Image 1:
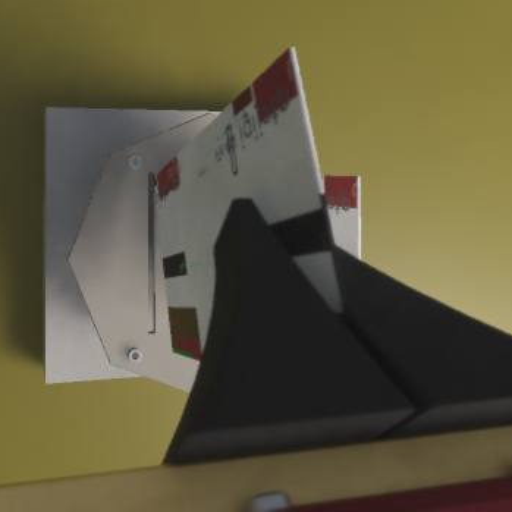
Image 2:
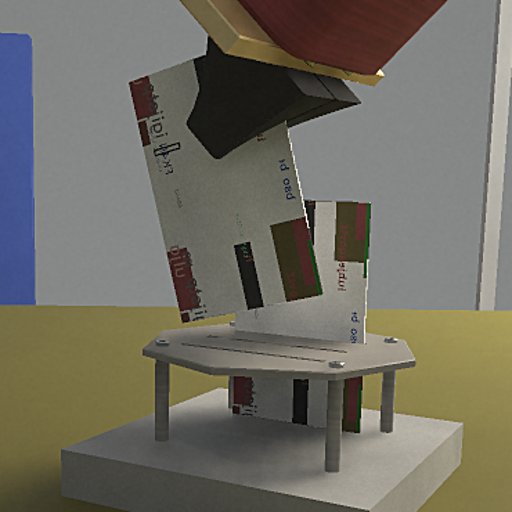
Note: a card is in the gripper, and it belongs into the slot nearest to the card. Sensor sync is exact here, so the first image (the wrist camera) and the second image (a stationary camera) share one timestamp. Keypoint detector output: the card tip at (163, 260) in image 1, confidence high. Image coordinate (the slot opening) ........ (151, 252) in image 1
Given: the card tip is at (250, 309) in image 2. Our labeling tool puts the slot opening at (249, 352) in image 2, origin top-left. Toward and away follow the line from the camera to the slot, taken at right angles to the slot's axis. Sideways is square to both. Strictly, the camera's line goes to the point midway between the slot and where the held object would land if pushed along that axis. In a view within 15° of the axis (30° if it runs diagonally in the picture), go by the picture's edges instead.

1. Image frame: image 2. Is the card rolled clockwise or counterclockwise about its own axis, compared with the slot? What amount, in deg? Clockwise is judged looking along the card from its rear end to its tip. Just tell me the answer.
counterclockwise, 2°
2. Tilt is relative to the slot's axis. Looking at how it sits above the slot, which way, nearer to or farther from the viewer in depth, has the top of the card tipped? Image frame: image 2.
Away from the viewer
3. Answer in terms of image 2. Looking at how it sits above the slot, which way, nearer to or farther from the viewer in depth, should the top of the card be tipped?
Toward the viewer
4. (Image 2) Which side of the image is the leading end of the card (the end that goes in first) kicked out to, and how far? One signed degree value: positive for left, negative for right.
-14°
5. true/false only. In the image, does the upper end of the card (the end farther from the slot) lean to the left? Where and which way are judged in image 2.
true
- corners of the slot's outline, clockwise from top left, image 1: (148, 172), (154, 172), (155, 333), (148, 333)
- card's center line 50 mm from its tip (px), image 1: (227, 241)
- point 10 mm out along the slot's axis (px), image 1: (160, 257)
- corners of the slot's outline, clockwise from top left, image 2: (178, 344), (182, 343), (326, 360), (323, 362)
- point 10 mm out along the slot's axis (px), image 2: (250, 323)
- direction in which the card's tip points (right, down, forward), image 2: [0.21, 0.98, 0.06]
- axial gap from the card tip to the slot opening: 15 mm
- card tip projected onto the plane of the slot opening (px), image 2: (248, 352)
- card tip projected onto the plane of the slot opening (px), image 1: (150, 252)
